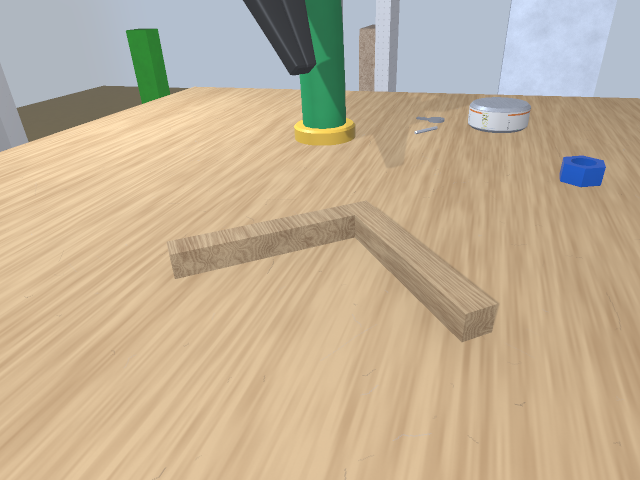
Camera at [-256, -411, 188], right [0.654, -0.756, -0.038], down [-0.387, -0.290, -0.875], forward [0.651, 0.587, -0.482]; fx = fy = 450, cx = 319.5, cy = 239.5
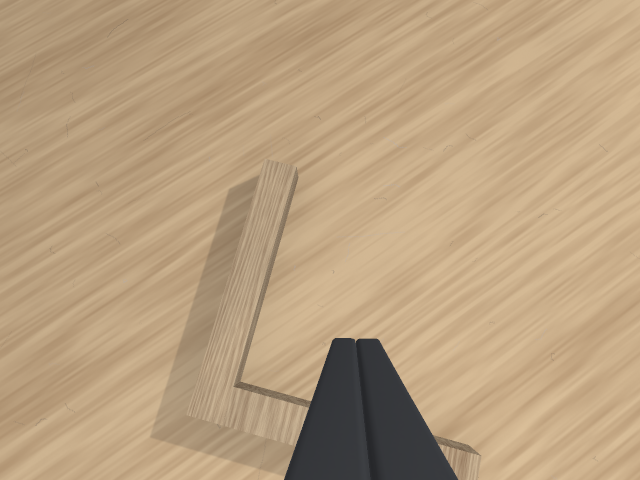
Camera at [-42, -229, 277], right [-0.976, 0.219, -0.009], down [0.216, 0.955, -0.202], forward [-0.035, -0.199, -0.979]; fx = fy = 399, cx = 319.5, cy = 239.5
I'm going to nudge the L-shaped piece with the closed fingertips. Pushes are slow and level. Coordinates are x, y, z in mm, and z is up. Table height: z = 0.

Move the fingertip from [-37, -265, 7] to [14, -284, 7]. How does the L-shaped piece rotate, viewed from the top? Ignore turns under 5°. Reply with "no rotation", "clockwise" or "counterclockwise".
counterclockwise
